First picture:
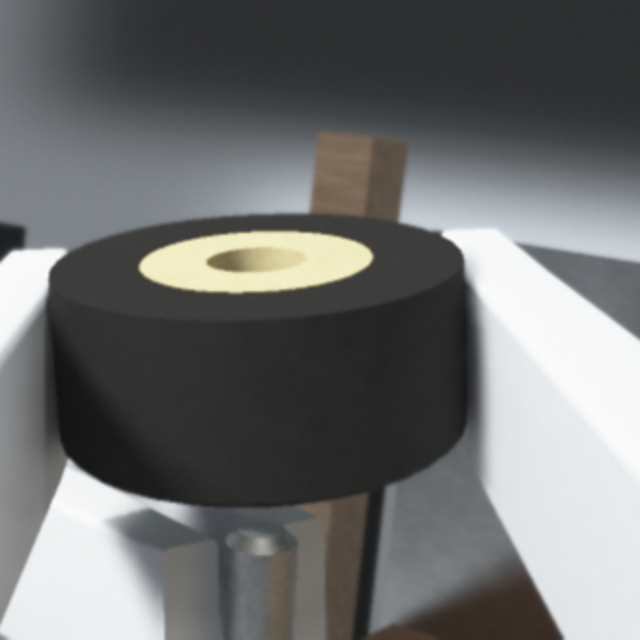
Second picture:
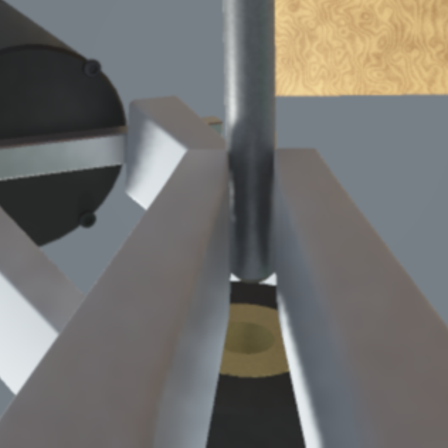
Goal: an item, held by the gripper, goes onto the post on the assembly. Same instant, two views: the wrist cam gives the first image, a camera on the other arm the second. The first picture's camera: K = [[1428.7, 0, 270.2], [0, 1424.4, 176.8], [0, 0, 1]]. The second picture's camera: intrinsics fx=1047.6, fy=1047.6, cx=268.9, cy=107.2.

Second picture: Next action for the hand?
Tilt the item's back end 5.2° right, pivoting on its leading end. Move the item 1.7 mm right and 2.7 mm to the near side. Then guide it straight on.
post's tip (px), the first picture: [261, 529]
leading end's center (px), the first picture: [263, 425]
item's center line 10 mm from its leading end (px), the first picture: [259, 337]
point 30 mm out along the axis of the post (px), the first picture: [267, 266]
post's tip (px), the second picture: [253, 275]
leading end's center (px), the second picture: [244, 337]
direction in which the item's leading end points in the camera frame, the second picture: [0.08, -0.95, -0.31]
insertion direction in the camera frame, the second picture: [-0.01, -0.96, -0.29]
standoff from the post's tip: 13.0 mm
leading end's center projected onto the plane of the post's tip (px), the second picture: [242, 269]
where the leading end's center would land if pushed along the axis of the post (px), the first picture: [261, 540]
